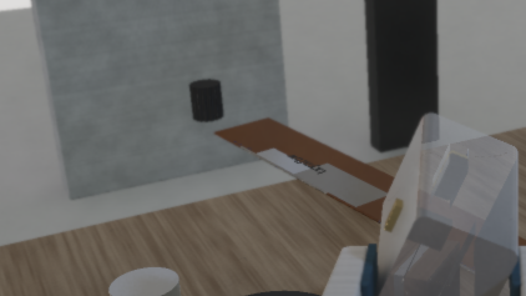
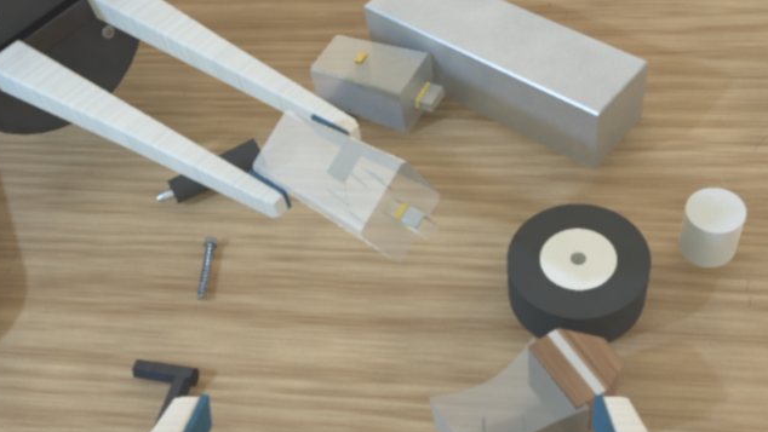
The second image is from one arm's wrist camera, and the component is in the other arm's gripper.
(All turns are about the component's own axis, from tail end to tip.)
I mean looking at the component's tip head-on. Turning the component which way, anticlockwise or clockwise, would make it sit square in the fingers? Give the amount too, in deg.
clockwise, 24.0°
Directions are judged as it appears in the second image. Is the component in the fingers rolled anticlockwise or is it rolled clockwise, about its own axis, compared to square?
anticlockwise
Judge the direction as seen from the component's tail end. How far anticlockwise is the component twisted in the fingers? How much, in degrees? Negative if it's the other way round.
-24.0
